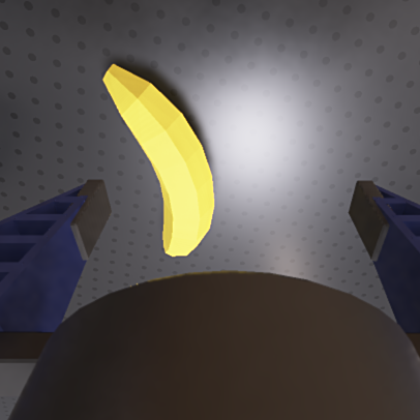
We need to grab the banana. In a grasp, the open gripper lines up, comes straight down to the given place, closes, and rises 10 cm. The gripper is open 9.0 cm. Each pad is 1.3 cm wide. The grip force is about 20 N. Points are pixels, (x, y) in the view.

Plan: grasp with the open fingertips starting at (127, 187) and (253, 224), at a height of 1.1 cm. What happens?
It's held firmly, and lifts cleanly.
